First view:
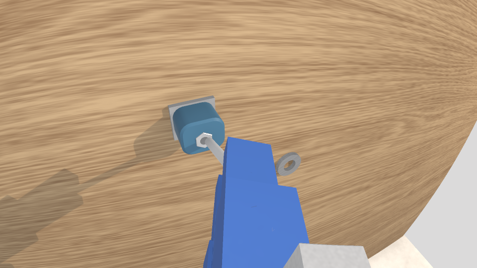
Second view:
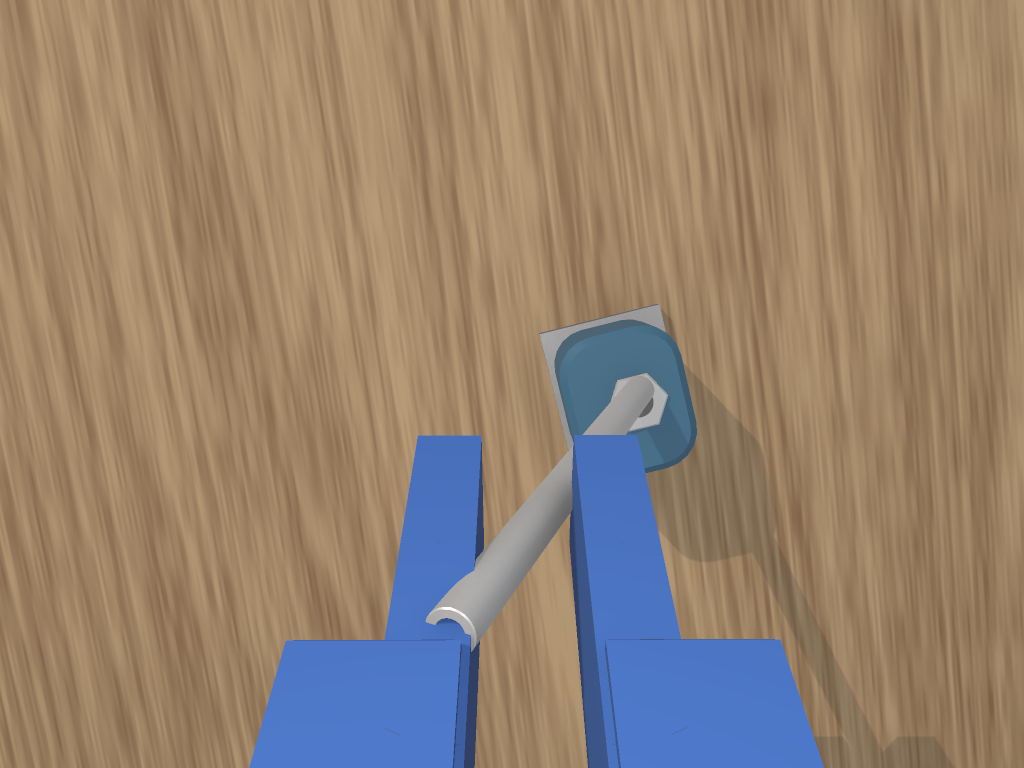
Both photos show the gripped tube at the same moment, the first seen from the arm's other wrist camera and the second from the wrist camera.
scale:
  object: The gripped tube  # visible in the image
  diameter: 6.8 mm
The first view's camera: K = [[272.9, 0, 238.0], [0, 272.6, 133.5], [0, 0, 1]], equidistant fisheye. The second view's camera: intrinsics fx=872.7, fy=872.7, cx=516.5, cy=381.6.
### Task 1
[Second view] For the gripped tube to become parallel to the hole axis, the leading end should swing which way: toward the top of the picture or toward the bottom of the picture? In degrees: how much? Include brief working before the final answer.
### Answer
Leading end at (640, 389)
50 mm back along its center line: (585, 459)
If it were straight, that would be at (680, 427)
The difference has a component of 35.9 px toward the bottom of the picture
At about 5.39 px/mm, that's 35.9 / 5.39 = 6.7 mm
Its rear end leans asin(6.7 / 50) = 8° that way, so its leading end points toward the top of the picture
Answer: 8° down
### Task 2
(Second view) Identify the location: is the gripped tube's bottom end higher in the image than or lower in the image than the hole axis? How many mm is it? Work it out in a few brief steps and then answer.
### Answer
Leading end at (640, 389), hole at (638, 402)
Gap along the axis ≈ 1.4 mm
Pushed straight in, it lands at (639, 388)
Its miss has a component of 13.8 px toward the top of the picture
Scale that way ≈ 4.15 px/mm
Offset = 13.8 / 4.15 = 3.3 mm
Answer: 3.3 mm higher
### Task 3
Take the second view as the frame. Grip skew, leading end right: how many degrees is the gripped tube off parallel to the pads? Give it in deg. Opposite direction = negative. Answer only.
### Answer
20
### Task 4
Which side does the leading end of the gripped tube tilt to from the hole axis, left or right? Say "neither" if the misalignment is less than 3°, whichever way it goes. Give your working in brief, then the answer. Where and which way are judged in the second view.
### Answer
Leading end at (640, 389)
50 mm back along its center line: (585, 459)
If it were straight, that would be at (680, 427)
The difference has a component of 91.6 px left
At about 5.48 px/mm, that's 91.6 / 5.48 = 16.7 mm
Its rear end leans asin(16.7 / 50) = 20° that way, so its leading end points right
Answer: right
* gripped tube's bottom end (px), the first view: (209, 141)
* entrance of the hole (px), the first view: (204, 140)
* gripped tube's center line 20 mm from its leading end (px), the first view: (215, 149)
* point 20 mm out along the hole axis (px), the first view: (213, 156)
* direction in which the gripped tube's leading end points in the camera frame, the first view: [-0.33, -0.24, 0.92]
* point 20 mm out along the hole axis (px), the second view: (651, 416)
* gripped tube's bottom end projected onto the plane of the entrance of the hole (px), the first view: (208, 140)
